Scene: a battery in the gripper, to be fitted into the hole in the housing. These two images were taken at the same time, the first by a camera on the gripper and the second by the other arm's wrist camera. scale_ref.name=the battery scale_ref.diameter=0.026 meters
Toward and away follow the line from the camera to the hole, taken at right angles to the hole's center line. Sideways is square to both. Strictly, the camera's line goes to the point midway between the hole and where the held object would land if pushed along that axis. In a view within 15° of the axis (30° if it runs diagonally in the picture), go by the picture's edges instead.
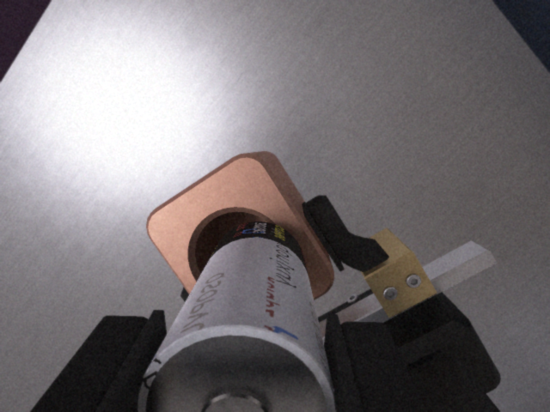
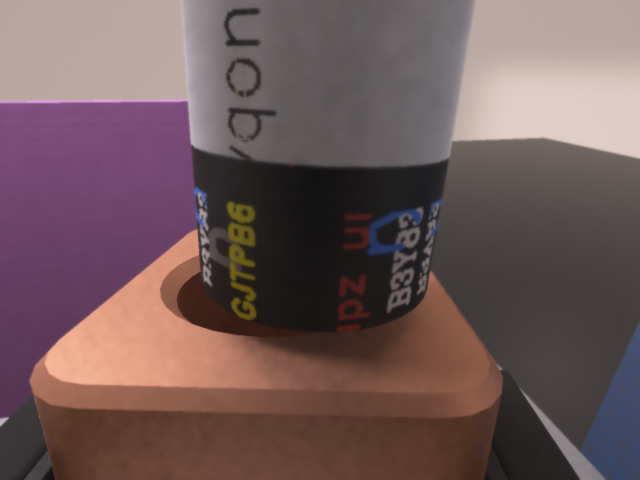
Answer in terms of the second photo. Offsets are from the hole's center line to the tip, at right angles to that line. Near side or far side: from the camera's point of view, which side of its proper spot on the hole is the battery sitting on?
Near side

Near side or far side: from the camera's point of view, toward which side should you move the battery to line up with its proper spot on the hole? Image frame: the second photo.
Far side

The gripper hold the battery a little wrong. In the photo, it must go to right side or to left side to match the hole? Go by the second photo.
Left side

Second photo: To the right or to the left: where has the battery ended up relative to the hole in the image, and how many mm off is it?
To the right, 4.3 mm

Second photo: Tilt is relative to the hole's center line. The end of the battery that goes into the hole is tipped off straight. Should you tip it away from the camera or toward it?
toward

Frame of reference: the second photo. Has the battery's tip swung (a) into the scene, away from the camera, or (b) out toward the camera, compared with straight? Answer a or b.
a

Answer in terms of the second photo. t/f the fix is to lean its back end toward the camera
false
